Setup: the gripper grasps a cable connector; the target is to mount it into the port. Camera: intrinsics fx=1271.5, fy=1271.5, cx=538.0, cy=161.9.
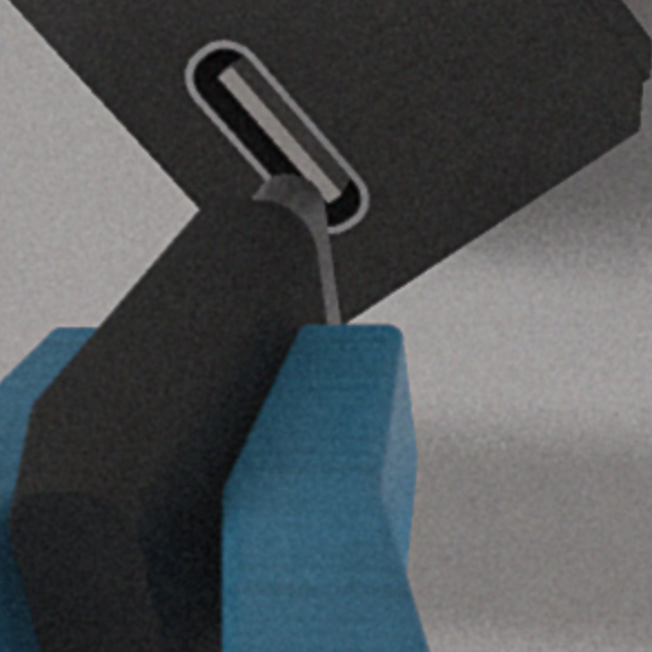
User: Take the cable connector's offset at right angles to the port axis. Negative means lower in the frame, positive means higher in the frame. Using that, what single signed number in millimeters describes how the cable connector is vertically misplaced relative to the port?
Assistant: -7 mm
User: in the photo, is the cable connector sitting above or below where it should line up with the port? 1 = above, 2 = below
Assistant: 2
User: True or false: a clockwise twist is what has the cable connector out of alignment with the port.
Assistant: True
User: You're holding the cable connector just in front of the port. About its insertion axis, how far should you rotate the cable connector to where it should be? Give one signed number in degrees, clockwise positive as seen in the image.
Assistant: -34°
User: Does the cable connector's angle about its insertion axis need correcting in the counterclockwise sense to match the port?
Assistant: Yes.
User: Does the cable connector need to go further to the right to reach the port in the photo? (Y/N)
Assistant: N
